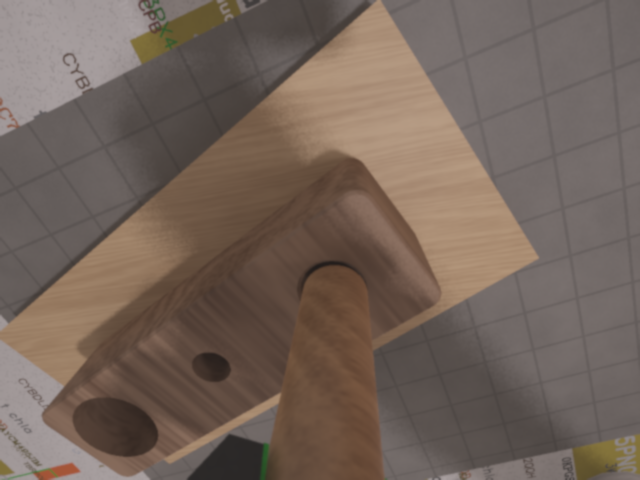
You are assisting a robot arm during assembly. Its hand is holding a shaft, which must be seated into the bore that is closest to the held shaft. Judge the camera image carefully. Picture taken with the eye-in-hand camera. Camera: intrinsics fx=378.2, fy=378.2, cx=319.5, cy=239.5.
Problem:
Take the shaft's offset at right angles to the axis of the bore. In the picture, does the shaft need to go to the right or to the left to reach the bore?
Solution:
It needs to go to the left.

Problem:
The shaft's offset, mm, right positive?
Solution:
1.1 mm

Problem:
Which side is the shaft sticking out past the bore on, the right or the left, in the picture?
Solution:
right

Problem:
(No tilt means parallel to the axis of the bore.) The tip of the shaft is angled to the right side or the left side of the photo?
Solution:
It is angled to the right side.

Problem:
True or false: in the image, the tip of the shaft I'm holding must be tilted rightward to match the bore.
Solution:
False

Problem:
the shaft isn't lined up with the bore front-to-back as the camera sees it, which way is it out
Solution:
forward, toward the camera

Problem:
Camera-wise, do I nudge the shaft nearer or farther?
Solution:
farther

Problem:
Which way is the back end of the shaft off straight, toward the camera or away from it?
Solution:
Toward the camera, by 2°.

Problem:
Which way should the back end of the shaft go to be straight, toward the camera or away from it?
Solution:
Away from the camera, by 2°.
